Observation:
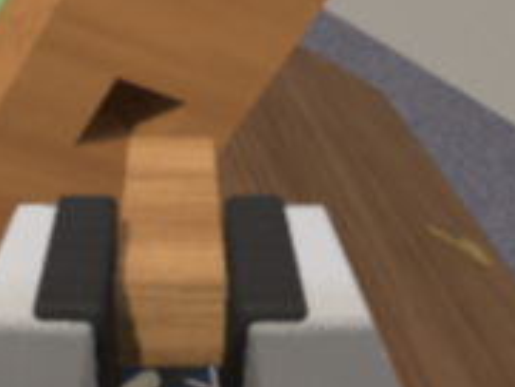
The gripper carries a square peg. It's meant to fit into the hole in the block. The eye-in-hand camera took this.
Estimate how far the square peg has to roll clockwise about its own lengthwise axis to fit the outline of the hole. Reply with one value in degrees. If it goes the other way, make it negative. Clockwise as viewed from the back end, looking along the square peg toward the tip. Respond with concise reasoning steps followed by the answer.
Across its tip, its midline runs from (130, 173) to (211, 174)
Matched to the hole, that would run from (136, 155) to (205, 192)
So it's rolled about 31° counterclockwise
So: 31
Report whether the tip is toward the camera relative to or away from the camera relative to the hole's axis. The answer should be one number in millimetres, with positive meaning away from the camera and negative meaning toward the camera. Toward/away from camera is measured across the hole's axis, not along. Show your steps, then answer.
Tip at (171, 174), hole at (131, 124)
Gap along the axis ≈ 9.0 mm
Pushed straight in, it lands at (148, 130)
Its miss has a component of 13.6 px away from the camera
Scale that way ≈ 5.87 px/mm
Offset = 13.6 / 5.87 = 2.3 mm
So: 2.3
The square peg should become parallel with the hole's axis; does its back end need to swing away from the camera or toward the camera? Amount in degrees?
away, 18 deg
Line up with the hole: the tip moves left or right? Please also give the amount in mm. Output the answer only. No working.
left, 1.7 mm
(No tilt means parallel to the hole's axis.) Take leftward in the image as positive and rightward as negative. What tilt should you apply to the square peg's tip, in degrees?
13°
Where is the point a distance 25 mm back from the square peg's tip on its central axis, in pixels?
(170, 299)
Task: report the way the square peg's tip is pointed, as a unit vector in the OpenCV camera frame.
[0.01, -0.38, 0.92]
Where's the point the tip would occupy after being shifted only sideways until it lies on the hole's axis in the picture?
(152, 168)
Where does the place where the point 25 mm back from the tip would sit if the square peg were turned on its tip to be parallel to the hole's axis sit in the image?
(250, 326)
